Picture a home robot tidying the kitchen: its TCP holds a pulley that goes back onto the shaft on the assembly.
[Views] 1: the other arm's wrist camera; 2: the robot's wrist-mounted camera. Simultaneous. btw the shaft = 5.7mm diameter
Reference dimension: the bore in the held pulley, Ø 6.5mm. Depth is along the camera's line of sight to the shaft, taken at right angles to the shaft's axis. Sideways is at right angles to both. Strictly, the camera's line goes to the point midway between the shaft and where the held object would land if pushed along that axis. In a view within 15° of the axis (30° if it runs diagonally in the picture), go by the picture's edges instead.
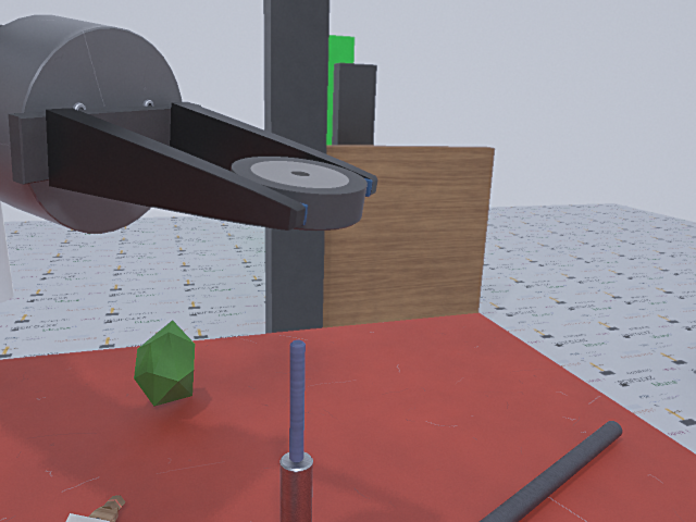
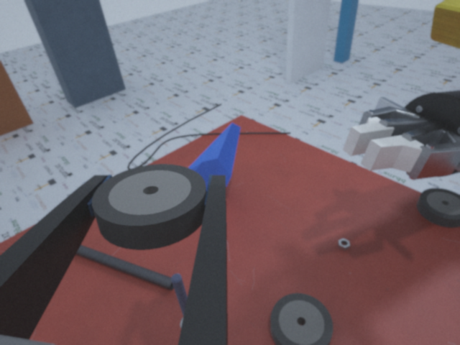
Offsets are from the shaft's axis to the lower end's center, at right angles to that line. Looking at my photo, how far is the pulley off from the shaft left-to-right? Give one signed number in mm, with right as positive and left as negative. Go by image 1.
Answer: -1.0 mm
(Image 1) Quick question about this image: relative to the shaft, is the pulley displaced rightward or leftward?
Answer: It's displaced leftward.
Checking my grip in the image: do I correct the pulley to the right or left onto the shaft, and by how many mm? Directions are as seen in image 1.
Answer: Right, 1.0 mm
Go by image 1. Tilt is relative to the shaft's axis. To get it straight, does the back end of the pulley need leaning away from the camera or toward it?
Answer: Away from the camera
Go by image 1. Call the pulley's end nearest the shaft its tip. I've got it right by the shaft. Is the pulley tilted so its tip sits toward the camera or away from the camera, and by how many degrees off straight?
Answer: Tip away from the camera, 7°
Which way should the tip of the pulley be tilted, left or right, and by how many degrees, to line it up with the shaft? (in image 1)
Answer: Right, 6 degrees
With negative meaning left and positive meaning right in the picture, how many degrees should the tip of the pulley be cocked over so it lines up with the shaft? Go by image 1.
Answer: 6°
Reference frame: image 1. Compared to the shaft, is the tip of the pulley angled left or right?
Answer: Left.
